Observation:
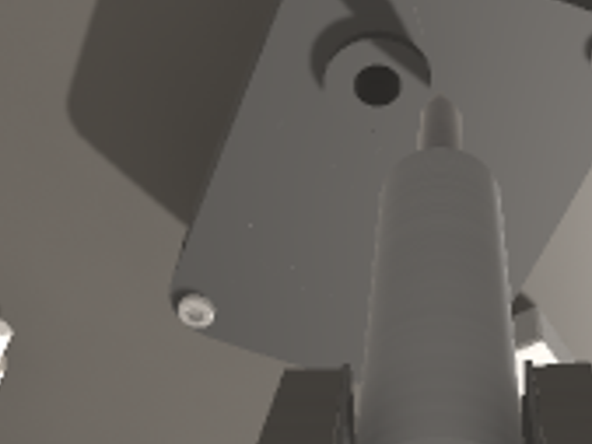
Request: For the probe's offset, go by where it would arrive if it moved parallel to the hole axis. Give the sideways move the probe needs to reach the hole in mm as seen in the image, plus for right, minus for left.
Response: -8.8 mm
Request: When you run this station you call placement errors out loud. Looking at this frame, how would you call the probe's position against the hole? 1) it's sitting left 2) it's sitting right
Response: 2
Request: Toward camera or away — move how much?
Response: 1.0 mm toward the camera.
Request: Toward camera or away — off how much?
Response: 1.0 mm away from the camera.
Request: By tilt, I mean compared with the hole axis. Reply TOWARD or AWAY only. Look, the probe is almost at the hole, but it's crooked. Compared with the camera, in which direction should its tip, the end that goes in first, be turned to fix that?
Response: TOWARD
